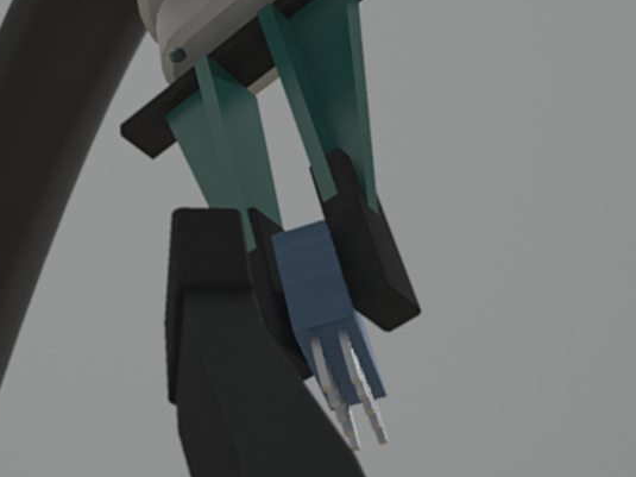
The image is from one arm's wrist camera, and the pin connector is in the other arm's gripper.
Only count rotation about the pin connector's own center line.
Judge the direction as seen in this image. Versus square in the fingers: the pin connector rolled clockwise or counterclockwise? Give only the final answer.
Clockwise
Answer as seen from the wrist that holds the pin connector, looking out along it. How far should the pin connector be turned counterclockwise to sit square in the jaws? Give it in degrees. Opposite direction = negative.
-22.4
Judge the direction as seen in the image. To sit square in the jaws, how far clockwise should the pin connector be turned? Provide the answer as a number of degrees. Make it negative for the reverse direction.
-22.4
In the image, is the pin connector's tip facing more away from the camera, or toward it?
Toward
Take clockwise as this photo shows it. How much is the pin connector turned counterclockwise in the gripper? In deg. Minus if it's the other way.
-22.4
